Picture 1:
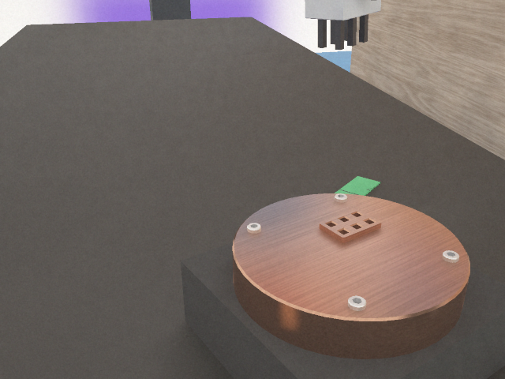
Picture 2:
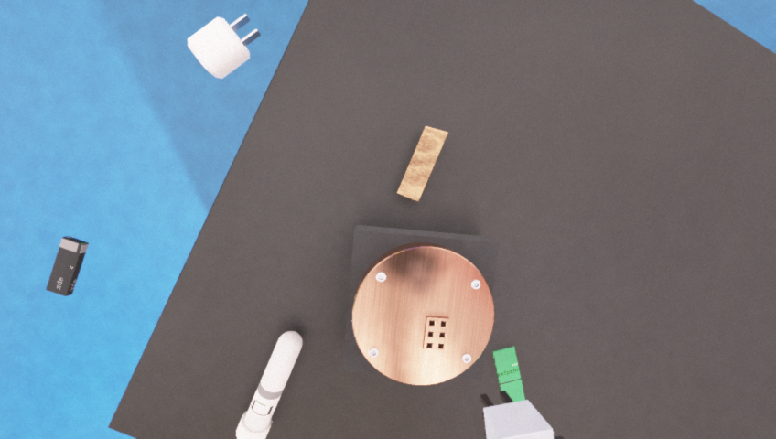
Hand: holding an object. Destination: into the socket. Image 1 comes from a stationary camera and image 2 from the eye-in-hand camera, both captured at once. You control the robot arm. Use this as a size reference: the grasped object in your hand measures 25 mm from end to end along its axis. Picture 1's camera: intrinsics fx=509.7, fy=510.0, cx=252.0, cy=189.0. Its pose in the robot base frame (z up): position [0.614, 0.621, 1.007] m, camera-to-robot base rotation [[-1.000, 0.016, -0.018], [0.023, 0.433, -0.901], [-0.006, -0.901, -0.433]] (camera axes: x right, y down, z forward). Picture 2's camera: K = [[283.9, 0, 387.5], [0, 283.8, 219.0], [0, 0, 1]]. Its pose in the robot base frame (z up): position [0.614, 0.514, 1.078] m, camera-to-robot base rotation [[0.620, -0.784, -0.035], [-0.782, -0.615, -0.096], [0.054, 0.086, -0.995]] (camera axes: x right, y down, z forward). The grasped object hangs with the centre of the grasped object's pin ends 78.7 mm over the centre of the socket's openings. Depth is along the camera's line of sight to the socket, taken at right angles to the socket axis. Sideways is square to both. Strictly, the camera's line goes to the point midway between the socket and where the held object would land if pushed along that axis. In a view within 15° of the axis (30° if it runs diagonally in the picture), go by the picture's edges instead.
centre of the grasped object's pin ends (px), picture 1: (342, 44)
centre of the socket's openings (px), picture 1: (350, 222)
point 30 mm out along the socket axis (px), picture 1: (355, 161)
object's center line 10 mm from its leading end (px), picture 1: (343, 17)
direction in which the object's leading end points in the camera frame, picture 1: [0.06, 0.90, 0.44]
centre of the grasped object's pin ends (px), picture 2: (494, 414)
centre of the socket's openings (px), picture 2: (436, 335)
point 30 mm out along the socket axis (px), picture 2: (448, 360)
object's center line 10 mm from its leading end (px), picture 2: (507, 433)
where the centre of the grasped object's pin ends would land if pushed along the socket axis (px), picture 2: (445, 325)
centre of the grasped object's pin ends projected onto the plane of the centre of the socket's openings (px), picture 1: (330, 222)
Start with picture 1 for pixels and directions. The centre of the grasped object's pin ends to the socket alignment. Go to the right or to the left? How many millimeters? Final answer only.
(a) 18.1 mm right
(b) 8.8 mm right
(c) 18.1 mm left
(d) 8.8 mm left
b
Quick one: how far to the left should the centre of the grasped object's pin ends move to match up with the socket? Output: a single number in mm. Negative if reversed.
-8.8
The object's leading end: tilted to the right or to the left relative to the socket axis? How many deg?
right, 3°
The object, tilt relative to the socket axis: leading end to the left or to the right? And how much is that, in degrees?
right, 3°
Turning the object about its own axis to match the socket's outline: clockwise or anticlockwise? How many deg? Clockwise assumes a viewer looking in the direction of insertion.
clockwise, 12°
